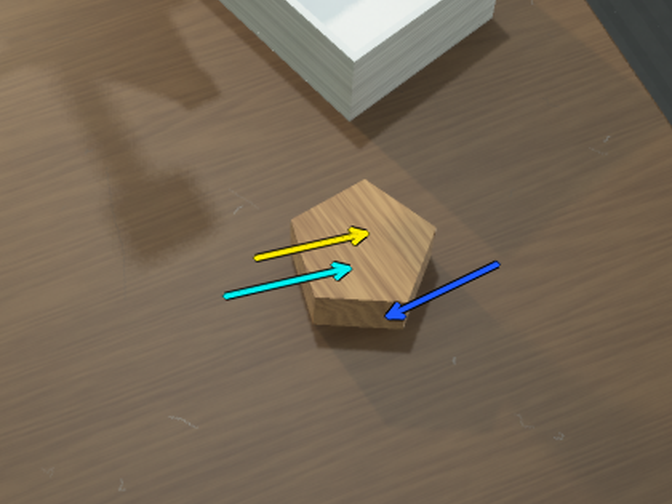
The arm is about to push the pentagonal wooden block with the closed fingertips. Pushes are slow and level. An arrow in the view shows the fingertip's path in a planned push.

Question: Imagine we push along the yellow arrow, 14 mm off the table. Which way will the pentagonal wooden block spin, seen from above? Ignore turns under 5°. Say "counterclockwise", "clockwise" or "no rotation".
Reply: clockwise
